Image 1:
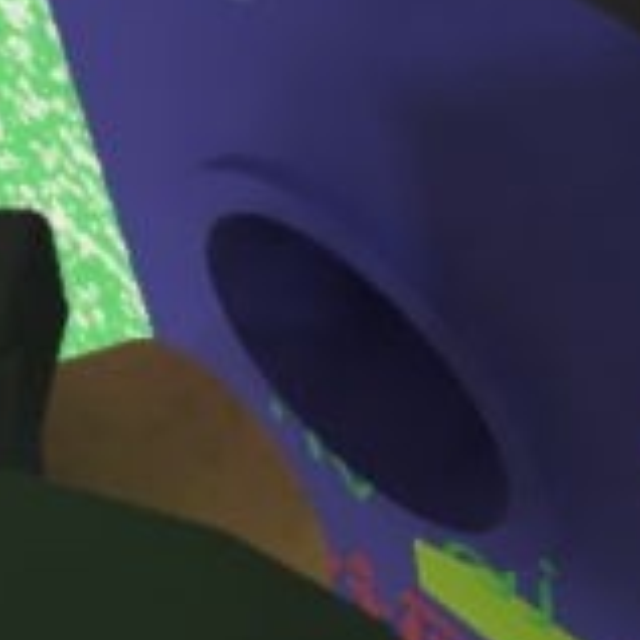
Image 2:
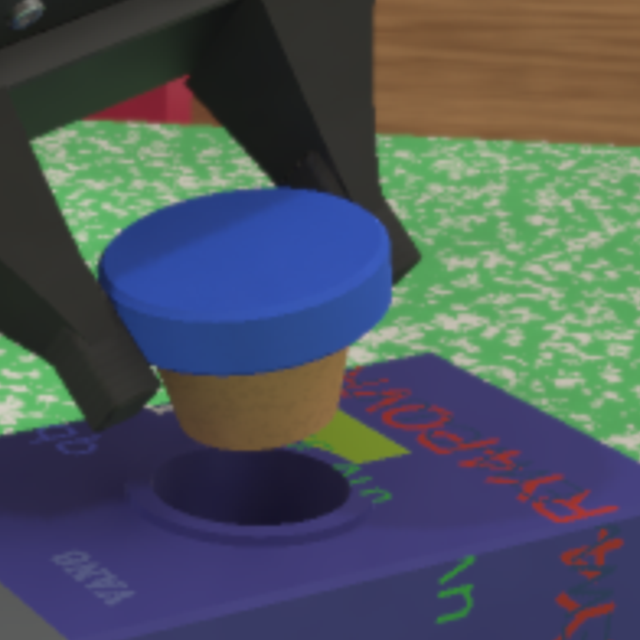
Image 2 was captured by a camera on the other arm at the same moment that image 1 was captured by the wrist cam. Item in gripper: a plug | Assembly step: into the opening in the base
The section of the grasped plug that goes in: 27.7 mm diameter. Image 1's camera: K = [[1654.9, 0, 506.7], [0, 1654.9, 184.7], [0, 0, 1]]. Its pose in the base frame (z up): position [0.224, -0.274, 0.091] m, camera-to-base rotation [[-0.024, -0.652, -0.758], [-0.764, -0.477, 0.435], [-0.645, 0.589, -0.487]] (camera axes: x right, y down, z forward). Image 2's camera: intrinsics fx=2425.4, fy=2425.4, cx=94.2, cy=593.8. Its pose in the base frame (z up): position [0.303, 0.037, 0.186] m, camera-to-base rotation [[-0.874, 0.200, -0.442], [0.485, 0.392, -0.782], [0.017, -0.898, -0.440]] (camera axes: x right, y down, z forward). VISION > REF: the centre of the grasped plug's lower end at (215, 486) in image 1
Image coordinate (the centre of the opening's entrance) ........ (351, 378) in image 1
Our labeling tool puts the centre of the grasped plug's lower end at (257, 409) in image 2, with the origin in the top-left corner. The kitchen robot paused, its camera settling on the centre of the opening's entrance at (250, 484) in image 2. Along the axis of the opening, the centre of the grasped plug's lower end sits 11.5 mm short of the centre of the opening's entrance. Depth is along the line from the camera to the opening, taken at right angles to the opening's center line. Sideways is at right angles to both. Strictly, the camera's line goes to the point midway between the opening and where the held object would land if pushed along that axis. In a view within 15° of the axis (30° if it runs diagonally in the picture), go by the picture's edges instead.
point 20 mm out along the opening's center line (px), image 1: (126, 589)
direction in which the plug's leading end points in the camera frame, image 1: [0.67, -0.44, 0.60]
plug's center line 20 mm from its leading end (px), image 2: (244, 278)
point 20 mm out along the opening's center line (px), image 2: (257, 349)
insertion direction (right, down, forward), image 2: [-0.02, 0.90, 0.44]
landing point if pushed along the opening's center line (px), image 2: (254, 487)
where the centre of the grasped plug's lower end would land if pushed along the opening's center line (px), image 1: (340, 370)

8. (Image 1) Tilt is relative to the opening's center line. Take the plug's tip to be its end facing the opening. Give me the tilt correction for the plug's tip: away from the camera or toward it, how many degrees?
Toward the camera, 8.3°

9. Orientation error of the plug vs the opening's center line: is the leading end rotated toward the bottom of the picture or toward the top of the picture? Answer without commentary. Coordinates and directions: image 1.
down

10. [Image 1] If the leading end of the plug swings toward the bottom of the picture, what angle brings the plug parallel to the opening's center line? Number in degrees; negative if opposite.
-7.0

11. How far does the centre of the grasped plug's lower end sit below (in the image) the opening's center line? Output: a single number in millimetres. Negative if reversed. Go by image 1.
-0.9

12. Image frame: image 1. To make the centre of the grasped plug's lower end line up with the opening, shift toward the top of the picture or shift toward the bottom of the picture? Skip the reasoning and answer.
down

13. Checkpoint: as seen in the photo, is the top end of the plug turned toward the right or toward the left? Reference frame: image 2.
left

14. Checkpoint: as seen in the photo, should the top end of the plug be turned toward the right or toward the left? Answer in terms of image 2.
right
